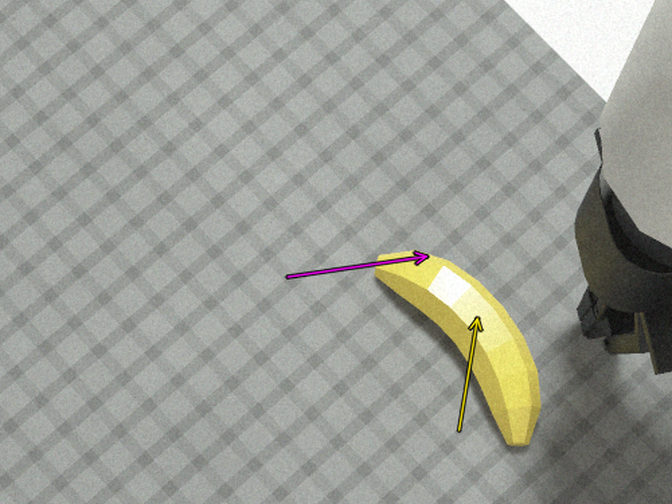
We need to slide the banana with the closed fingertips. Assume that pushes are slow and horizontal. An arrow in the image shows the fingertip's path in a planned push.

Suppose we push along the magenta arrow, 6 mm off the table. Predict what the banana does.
It slides, and turns clockwise by about 25° (seen from above).
